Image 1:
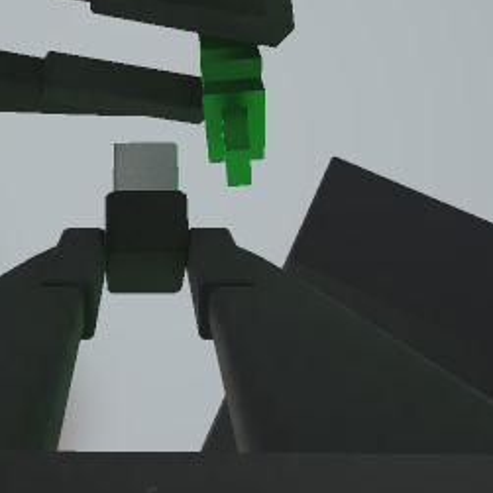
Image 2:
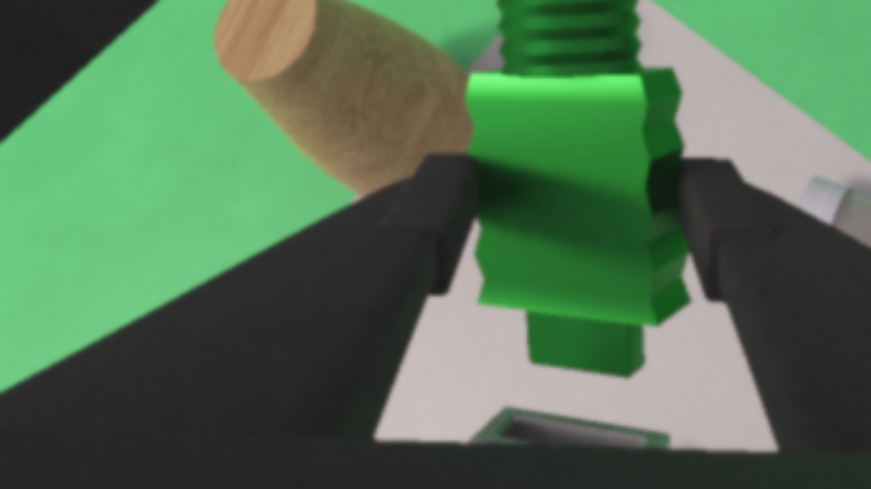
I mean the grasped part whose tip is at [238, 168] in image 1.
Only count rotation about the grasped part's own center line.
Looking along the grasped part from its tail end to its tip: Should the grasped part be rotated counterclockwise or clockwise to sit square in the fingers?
counterclockwise
